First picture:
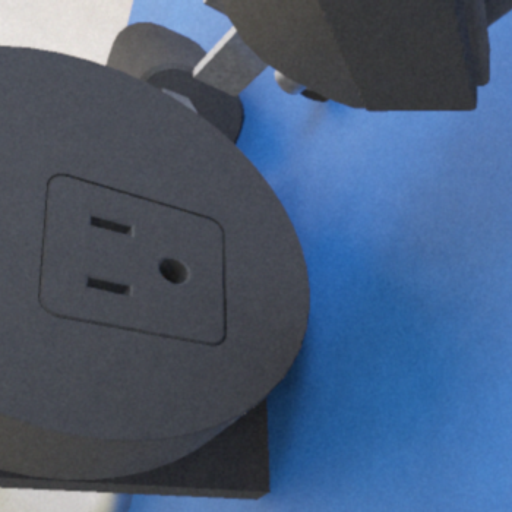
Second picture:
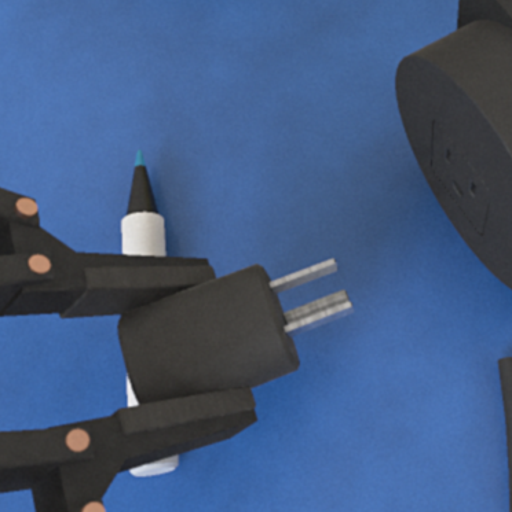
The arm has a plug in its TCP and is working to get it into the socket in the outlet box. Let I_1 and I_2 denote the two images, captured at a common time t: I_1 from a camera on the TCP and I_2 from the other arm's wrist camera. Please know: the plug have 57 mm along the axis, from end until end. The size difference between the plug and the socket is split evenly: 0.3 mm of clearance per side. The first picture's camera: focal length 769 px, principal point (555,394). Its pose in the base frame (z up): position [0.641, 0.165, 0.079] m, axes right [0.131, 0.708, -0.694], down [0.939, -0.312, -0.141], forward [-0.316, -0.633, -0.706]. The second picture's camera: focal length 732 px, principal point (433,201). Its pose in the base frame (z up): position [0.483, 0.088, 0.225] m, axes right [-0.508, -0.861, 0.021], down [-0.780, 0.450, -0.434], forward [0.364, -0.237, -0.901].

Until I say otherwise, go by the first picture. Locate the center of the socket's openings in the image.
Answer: (141,262)
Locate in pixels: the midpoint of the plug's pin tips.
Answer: (251,64)
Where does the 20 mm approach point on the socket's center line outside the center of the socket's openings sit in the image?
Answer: (185,207)
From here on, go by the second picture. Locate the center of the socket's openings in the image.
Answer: (458,179)
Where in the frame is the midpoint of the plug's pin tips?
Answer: (346,290)
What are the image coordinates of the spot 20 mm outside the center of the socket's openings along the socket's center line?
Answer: (400,213)
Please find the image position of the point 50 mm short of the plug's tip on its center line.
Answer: (165,360)
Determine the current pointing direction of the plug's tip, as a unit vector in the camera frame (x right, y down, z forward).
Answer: [0.92, -0.34, 0.17]
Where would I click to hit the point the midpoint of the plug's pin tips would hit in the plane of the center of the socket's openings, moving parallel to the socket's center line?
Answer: (481,210)
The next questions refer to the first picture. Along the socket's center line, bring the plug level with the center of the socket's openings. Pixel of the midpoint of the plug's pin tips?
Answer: (144,209)
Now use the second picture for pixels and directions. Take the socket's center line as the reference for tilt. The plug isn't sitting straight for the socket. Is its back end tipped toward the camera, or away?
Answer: Away
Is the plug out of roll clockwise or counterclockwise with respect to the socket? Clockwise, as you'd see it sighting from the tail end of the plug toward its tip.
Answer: clockwise
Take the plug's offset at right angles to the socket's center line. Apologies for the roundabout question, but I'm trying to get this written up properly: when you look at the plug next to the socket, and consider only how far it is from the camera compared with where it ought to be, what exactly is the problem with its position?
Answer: It's too close to the camera
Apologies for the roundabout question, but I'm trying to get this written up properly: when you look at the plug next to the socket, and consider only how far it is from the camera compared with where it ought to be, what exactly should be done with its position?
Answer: Move it farther from the camera
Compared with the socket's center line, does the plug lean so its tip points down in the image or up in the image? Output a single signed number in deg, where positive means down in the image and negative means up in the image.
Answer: +10
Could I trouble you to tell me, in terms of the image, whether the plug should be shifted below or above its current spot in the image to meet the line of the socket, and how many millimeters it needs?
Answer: Above, 11.0 mm
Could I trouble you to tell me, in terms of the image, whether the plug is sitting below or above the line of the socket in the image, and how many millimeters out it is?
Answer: Below, 11.0 mm
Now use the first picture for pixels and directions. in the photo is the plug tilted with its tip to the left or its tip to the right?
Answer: left
